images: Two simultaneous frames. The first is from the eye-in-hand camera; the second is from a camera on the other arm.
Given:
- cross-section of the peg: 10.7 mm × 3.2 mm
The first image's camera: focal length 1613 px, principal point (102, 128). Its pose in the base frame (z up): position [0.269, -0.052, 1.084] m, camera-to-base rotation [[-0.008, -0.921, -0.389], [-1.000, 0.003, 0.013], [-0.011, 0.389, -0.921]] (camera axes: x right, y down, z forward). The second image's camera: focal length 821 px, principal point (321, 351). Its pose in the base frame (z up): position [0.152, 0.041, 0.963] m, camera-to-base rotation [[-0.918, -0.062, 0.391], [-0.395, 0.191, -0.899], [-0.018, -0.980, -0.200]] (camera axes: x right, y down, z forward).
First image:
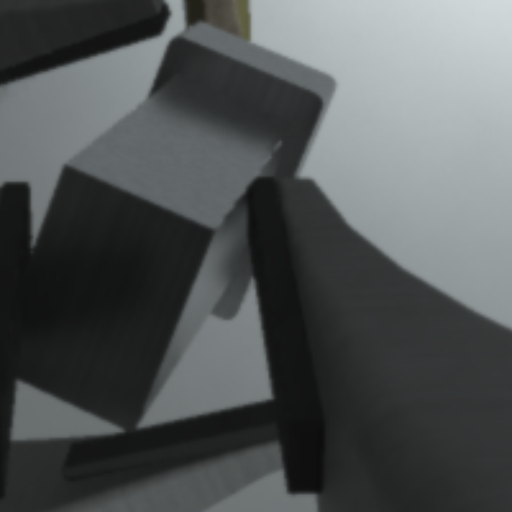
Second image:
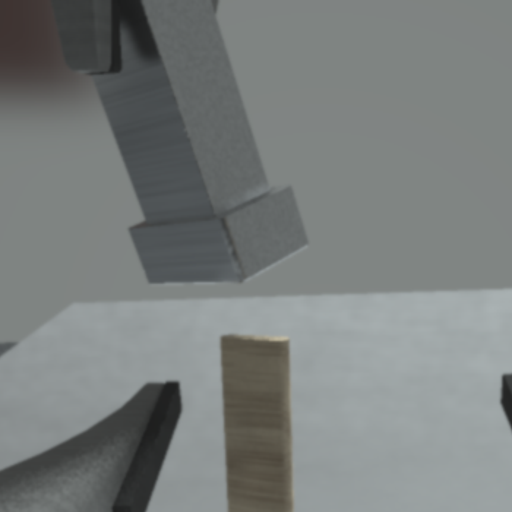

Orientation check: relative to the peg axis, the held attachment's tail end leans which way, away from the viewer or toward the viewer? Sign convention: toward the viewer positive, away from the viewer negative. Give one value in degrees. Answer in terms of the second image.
8
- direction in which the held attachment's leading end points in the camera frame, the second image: [0.28, 0.89, 0.35]
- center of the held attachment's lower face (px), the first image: (222, 157)
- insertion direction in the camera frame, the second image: [0.02, 0.98, 0.20]
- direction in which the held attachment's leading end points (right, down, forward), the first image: [0.26, -0.21, 0.94]
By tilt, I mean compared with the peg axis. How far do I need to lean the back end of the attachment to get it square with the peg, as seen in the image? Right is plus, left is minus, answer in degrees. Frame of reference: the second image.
16°
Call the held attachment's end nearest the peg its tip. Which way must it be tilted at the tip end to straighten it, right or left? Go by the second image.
left
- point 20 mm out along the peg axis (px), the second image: (249, 197)
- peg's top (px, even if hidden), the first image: (240, 137)
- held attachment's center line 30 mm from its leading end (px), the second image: (153, 49)
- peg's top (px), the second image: (254, 337)
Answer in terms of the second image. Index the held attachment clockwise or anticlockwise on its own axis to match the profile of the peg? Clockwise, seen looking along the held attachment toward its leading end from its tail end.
anticlockwise
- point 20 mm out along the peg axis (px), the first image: (256, 230)
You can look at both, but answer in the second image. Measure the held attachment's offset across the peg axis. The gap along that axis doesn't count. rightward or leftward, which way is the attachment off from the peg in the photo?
leftward
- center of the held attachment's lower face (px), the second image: (227, 265)
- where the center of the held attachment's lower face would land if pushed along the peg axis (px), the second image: (230, 339)
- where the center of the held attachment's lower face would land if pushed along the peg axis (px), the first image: (216, 112)
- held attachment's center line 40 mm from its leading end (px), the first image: (104, 294)
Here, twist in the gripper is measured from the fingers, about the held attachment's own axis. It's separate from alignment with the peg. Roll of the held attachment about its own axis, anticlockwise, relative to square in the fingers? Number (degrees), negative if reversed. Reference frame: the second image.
-22
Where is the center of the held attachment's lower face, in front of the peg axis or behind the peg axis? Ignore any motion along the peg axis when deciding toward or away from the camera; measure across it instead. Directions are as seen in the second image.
in front
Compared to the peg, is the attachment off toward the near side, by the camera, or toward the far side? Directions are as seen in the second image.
Toward the near side, 0.7 mm.
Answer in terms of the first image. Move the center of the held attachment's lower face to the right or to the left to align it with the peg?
right
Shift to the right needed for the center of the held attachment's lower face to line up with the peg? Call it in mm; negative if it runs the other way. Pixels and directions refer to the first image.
1.9
